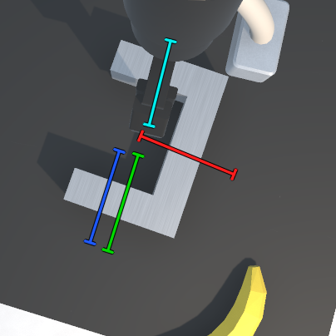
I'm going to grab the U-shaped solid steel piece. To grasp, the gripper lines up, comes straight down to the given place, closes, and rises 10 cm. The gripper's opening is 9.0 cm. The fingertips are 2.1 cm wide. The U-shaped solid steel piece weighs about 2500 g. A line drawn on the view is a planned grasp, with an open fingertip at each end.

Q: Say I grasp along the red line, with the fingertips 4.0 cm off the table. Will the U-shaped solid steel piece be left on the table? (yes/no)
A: yes
